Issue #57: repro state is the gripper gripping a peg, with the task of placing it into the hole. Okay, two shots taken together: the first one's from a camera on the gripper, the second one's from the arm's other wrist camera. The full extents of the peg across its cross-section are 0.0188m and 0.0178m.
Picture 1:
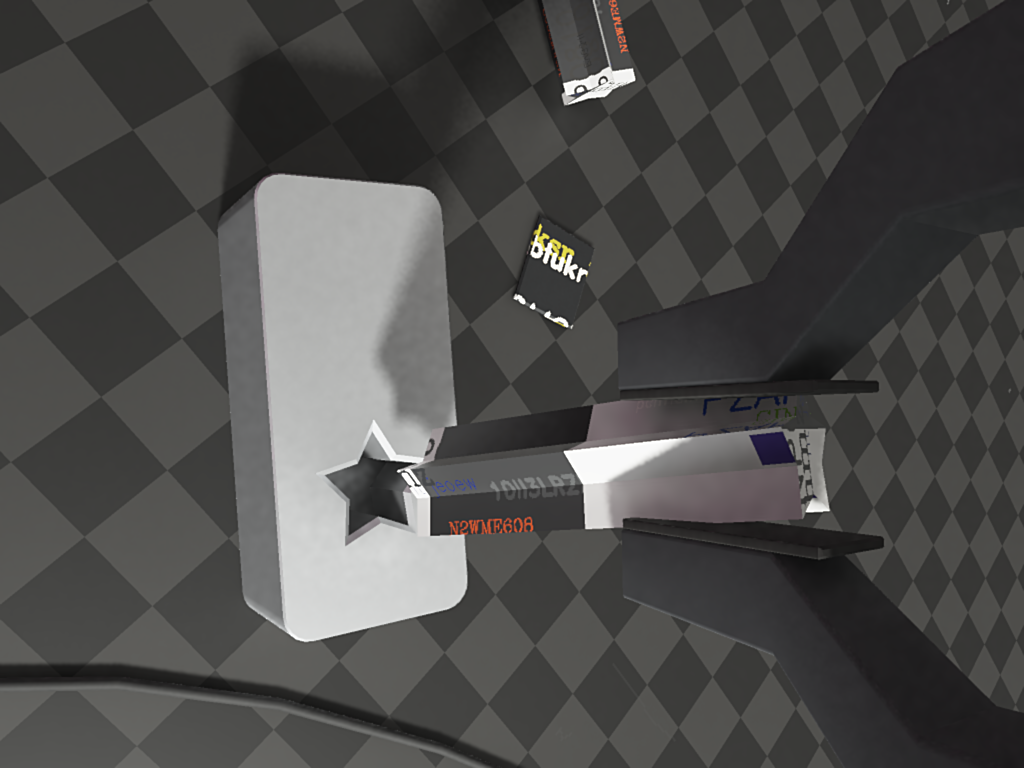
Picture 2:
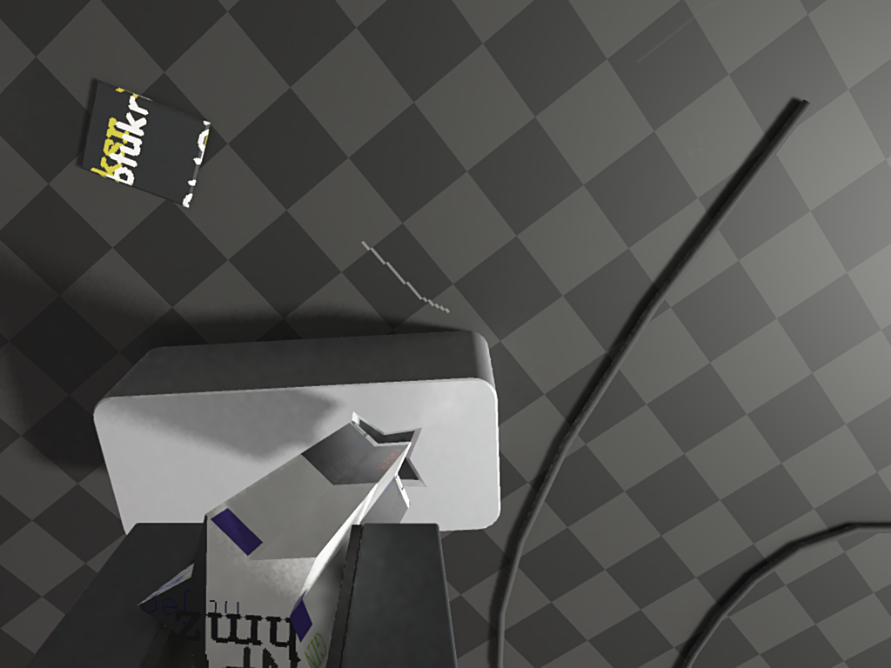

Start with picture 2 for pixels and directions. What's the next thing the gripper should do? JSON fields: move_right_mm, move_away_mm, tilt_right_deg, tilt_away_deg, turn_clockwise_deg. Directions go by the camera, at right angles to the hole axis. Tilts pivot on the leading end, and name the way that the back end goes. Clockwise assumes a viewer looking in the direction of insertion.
{"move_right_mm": 1.4, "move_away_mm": 5.3, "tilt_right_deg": 9, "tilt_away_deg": 19, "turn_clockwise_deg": -4}

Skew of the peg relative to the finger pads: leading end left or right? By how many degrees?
Right, 6°

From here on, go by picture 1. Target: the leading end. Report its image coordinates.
(437, 486)

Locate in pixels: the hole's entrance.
(378, 486)

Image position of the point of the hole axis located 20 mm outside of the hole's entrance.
(429, 494)

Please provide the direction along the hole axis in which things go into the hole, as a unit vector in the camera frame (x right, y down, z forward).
[-0.55, 0.04, 0.84]

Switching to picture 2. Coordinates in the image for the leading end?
(368, 471)

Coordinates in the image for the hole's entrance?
(377, 460)

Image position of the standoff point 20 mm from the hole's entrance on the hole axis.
(368, 520)

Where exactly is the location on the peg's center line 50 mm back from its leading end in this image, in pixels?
(278, 565)

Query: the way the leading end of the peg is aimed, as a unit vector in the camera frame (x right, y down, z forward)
[0.09, -0.03, 1.00]

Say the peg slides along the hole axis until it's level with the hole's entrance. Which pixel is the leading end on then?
(374, 437)

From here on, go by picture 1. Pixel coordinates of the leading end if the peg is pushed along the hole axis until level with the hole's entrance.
(405, 482)

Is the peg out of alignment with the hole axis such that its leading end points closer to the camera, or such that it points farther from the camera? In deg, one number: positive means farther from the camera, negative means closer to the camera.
-19

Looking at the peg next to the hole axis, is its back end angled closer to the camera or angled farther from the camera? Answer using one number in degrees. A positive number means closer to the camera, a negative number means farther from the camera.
-19

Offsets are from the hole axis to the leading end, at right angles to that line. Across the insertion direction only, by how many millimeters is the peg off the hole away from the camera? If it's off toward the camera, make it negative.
+5.2 mm

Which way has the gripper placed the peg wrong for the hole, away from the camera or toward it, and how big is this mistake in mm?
Away from the camera, 5.2 mm.
